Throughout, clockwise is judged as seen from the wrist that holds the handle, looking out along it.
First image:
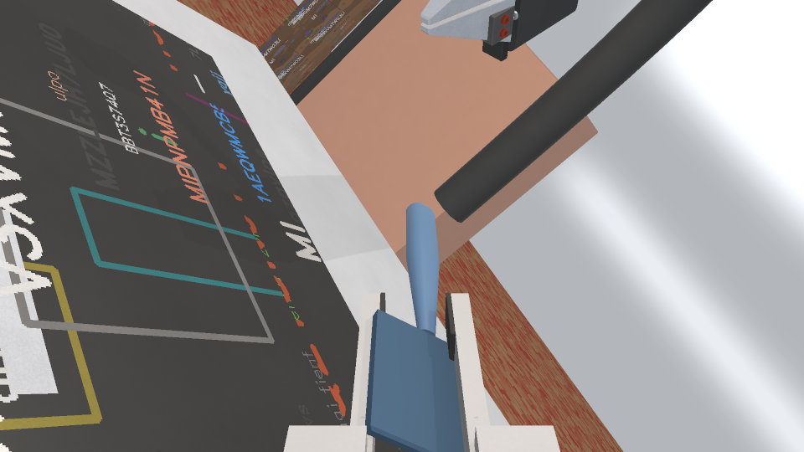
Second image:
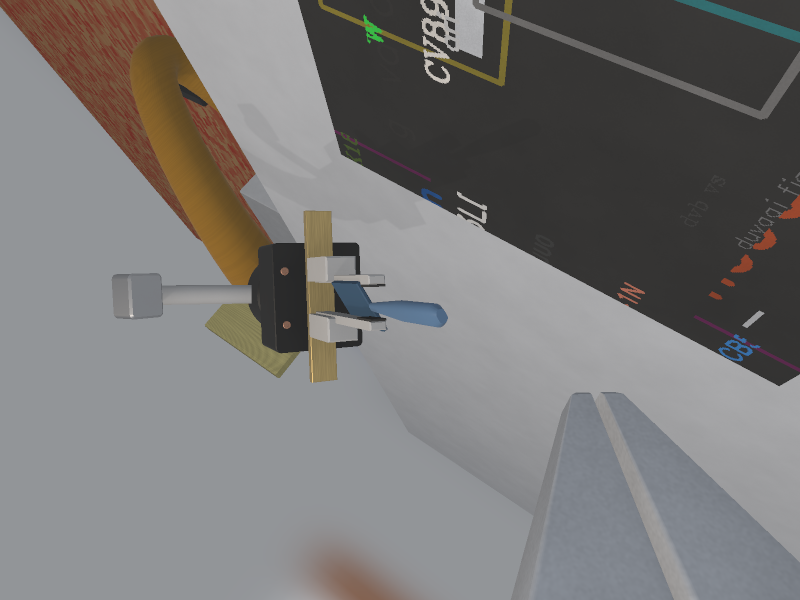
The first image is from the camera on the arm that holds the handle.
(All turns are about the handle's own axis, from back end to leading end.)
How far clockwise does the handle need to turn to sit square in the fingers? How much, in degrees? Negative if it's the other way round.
-30
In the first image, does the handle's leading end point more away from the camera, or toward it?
away
